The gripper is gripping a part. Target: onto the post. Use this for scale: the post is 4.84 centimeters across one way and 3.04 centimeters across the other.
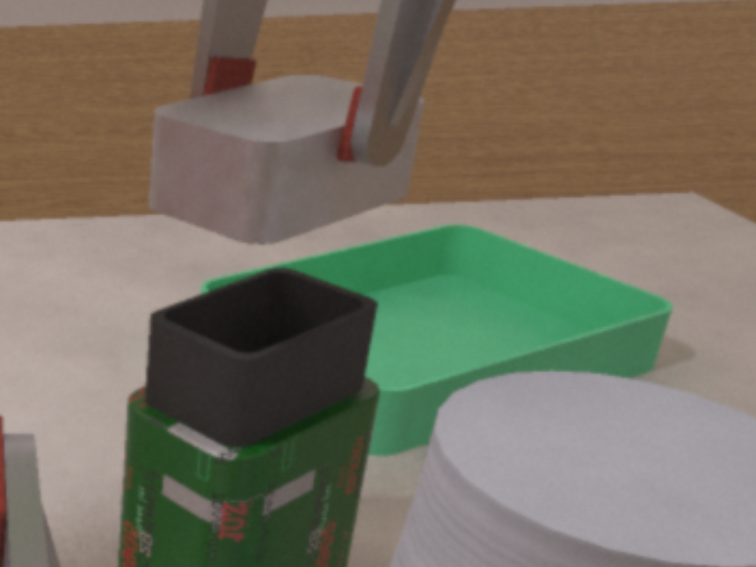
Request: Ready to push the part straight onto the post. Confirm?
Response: Yes. It's lined up and straight, so guide it straight on.
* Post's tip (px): (264, 309)
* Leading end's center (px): (278, 199)
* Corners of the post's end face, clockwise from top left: (141, 315), (280, 264), (386, 303), (244, 363)
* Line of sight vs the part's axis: 71°
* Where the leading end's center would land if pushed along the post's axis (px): (264, 309)
